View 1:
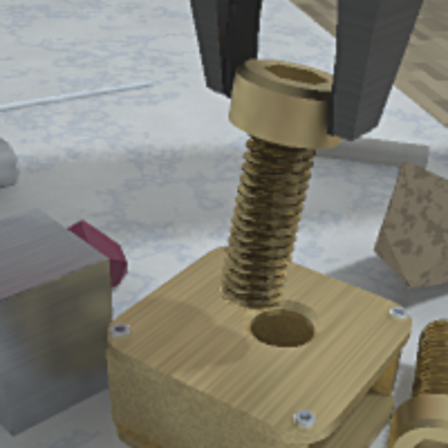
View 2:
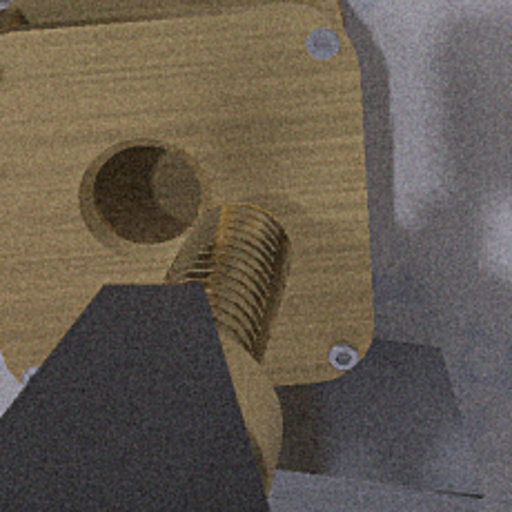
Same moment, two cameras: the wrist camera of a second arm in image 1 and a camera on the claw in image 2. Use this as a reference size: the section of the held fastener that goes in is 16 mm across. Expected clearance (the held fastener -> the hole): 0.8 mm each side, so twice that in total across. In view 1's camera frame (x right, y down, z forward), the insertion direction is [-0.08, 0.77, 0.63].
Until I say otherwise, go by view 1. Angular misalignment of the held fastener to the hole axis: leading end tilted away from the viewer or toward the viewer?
Toward
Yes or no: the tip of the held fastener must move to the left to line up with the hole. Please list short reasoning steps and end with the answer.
Leading end at x=250, y=296, hole at x=282, y=322
Gap along the axis ≈ 16.2 mm
Pushed straight in, it lands at x=247, y=348
Its miss has a component of 33.6 px to the left
Scale that way ≈ 3.82 px/mm
Offset = 33.6 / 3.82 = 8.8 mm
Answer: No
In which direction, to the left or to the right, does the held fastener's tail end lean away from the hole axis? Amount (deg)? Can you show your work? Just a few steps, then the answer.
Leading end at x=250, y=296
50 mm back along its center line: x=293, y=89
If it were straight, that would be at x=262, y=93
The difference has a component of 29.5 px to the right
At about 4.85 px/mm, that's 29.5 / 4.85 = 6.1 mm
Its tail end leans asin(6.1 / 50) = 7° that way, so its leading end points to the left
Answer: Right, 7 degrees
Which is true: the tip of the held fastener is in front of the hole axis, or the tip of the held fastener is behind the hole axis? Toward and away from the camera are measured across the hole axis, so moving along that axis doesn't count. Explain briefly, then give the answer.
View 1: leading end at x=250, y=296, hole at x=282, y=322
View 2: leading end at x=240, y=249, hole at x=146, y=200
Let g be the gap along the axis, d the offset away from view 1's camera, and s the offset to the right in view 1
s ≈ -8.8 mm
In view 1 it looks 5.4 mm out along the axis: 0.8 g + 0.59 d + 0.02 s = 5.4
In view 2 it looks 14.9 mm across the axis (right is positive): -0.67 d - 0.74 s = 14.9
Solving: g = 16.2 mm, d = -12.5 mm
Answer: In front
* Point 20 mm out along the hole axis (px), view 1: x=289, y=258
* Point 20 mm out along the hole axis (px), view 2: x=132, y=261
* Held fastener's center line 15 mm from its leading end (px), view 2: x=219, y=299
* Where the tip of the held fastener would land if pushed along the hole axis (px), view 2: x=241, y=201
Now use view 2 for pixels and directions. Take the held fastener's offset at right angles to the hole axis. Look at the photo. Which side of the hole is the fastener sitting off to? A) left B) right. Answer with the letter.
B
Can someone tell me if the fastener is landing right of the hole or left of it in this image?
It's landing right of it.
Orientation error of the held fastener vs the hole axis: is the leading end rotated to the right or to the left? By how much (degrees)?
Right, 10 degrees
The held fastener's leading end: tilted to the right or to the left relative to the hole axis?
Right
